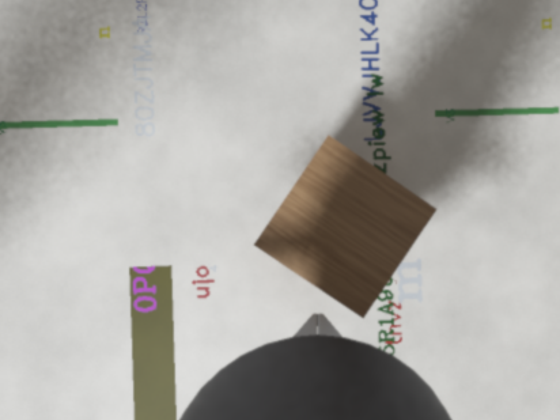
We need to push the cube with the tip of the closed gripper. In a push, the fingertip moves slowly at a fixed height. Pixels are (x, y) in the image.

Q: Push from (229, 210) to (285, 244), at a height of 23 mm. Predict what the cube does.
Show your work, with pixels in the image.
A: In the image, it goes mostly right.
The center of mass is at (341, 219).
The push's line passes below the center of mass.
Pushing right, below the center of mass, turns it counterclockwise.
Answer: It slides, and turns counterclockwise by about 25° (seen from above).
